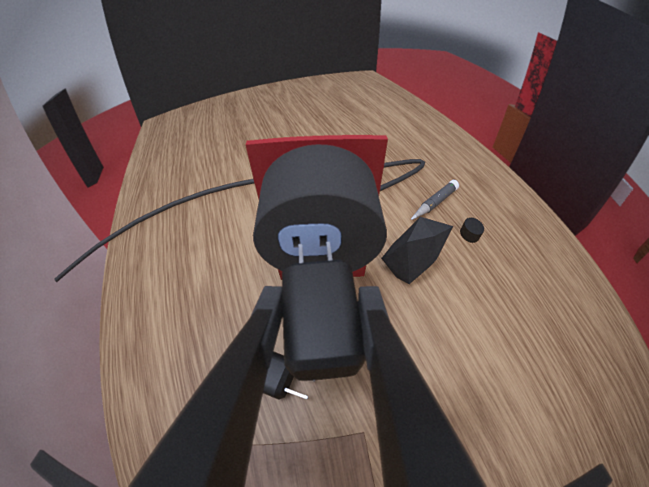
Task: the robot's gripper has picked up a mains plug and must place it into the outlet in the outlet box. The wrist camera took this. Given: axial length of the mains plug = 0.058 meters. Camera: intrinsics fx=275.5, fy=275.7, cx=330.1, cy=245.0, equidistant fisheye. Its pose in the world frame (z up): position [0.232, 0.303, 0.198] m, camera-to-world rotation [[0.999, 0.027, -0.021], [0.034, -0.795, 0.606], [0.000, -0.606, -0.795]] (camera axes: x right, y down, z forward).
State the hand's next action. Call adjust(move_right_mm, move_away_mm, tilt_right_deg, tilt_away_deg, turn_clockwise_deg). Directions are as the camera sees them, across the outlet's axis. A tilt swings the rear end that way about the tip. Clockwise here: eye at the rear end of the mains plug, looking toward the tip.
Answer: adjust(-2.1, -0.1, -3, 0, 0)
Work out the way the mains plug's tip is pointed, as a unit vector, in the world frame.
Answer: [-0.14, 0.99, 0.00]
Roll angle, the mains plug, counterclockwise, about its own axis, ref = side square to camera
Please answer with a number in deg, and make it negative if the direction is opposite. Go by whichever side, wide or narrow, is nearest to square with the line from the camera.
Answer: 0
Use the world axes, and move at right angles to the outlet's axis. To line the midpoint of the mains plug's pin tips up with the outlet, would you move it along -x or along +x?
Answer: -x
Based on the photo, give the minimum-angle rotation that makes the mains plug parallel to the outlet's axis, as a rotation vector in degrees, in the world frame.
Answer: [0, 0, -3]
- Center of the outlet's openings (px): (309, 241)
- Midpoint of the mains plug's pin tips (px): (314, 246)
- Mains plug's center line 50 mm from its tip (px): (324, 352)
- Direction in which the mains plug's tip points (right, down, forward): [-0.11, -0.79, 0.61]
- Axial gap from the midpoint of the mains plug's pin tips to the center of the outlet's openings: 2.9 mm
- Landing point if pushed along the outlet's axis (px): (314, 241)
